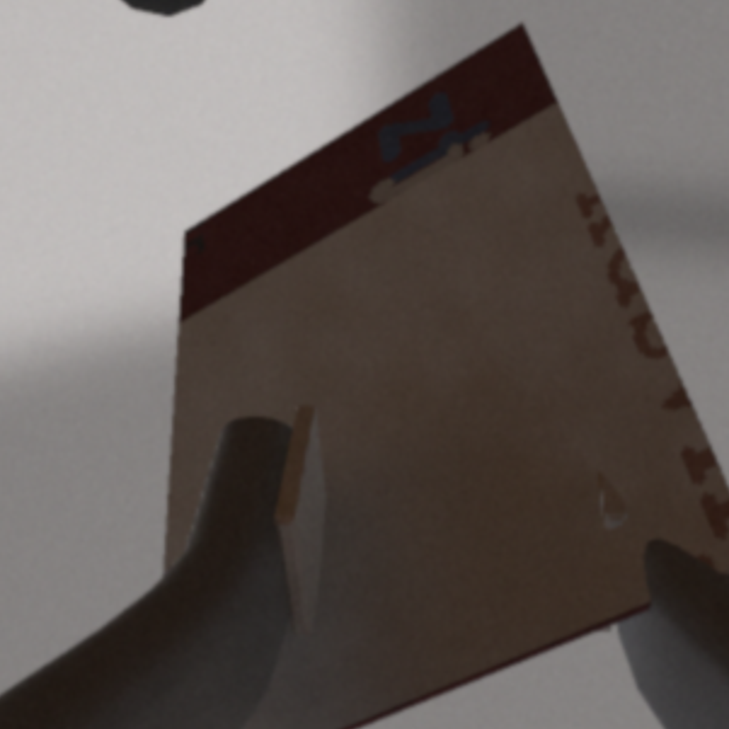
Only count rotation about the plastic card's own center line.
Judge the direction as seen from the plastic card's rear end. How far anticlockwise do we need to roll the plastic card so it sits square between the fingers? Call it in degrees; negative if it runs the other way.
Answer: -28
